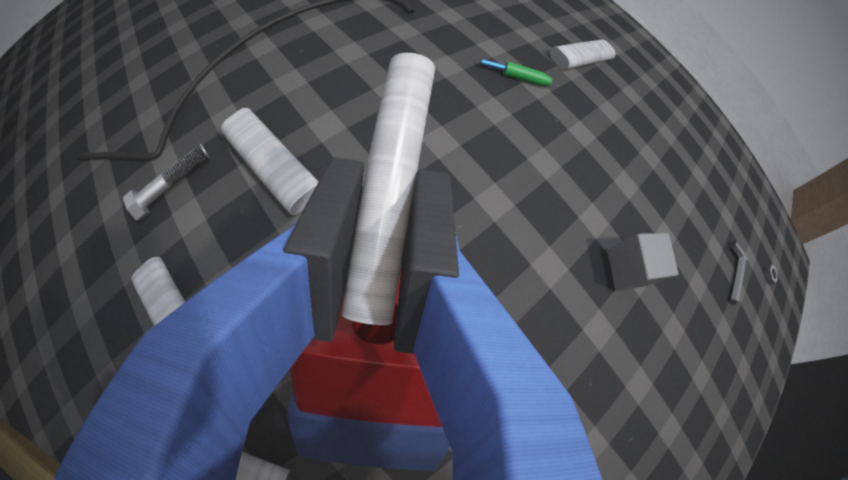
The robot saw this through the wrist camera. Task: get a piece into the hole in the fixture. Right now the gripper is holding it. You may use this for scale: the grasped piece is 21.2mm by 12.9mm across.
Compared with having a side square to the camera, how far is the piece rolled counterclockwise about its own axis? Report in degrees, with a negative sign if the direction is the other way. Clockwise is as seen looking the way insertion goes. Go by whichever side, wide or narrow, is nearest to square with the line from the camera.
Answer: -1.7
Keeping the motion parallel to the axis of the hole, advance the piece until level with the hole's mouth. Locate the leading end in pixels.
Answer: [365, 343]
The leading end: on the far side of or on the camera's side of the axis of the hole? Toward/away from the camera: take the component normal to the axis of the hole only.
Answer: camera's side
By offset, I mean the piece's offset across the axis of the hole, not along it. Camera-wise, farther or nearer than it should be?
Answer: Nearer
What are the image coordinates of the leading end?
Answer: [367, 315]
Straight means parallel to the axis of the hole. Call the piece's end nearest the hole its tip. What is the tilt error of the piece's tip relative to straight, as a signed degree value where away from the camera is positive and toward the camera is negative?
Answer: -33.8°
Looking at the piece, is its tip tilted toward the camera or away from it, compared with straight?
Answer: toward
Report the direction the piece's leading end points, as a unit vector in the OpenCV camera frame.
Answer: [-0.16, 0.98, -0.07]
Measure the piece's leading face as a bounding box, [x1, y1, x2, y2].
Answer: [341, 308, 392, 324]
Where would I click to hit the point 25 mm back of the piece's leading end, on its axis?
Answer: [382, 221]
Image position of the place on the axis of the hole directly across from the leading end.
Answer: [381, 288]
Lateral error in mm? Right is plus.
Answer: -3 mm
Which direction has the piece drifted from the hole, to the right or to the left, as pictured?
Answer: It has drifted to the left.
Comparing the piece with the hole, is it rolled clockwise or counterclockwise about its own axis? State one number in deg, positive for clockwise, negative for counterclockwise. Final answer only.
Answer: 1.3
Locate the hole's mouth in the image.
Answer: [378, 316]
